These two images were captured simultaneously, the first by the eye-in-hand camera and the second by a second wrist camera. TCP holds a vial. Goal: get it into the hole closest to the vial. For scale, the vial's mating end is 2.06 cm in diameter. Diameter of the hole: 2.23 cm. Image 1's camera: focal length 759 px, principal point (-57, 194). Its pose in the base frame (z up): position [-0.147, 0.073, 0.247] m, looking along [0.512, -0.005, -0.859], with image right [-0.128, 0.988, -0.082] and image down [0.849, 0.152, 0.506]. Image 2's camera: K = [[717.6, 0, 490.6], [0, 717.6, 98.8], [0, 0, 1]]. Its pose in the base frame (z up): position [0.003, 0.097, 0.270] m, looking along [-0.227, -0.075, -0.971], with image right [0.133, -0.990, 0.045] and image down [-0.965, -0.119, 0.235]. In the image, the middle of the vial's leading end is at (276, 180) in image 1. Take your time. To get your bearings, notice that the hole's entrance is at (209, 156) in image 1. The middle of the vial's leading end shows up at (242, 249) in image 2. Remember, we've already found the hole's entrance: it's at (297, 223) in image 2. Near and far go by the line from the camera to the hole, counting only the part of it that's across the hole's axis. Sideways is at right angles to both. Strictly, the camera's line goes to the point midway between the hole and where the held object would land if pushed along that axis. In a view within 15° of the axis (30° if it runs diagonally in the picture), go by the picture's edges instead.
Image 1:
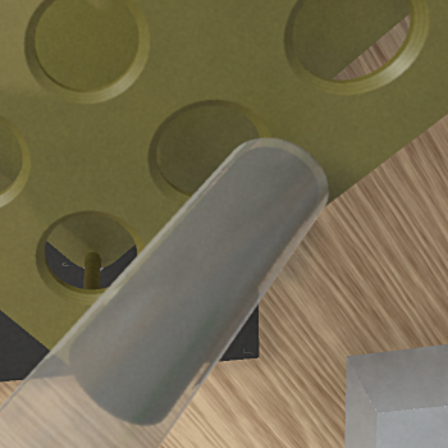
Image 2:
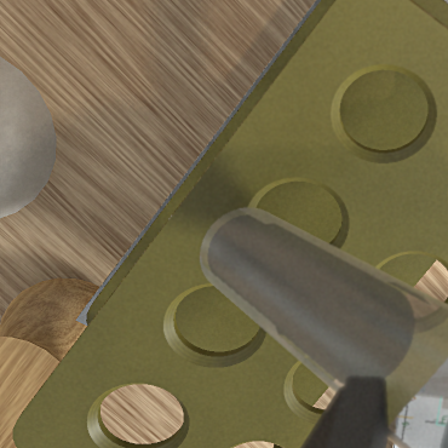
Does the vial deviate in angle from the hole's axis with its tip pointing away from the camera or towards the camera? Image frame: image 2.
Away

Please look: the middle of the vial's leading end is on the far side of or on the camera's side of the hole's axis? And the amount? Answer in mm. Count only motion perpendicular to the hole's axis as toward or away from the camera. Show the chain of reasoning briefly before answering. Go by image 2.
Image 2: tip at (242, 249), hole at (297, 223)
Image 1: tip at (276, 180), hole at (209, 156)
Let g be the gap along the axis, d the offset away from image 2's camera, and s the offset to the right in image 2
s ≈ -11.1 mm
In image 2 it looks 8.0 mm out along the axis: 0.48 g + 0.88 d + 0.05 s = 8.0
In image 1 it looks 8.7 mm out along the axis: 0.4 g - 0.67 d - 0.63 s = 8.7
Solving: g = 10.7 mm, d = 3.9 mm
Answer: Far side, 3.9 mm

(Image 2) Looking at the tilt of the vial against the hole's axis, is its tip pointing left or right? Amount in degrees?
Left, 24°

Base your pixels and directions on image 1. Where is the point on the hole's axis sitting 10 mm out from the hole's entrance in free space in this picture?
(215, 175)

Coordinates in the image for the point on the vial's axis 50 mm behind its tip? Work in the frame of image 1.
(160, 325)

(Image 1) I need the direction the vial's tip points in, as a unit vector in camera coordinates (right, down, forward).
[0.64, -0.49, 0.59]

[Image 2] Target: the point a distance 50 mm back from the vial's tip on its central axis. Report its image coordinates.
(334, 310)

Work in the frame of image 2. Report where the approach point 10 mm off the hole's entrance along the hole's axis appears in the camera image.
(293, 243)

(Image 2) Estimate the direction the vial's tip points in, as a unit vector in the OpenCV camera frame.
[-0.61, -0.07, 0.79]

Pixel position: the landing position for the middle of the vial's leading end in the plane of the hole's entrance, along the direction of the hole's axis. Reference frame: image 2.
(250, 227)

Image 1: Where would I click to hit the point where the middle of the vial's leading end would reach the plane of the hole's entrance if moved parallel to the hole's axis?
(266, 160)
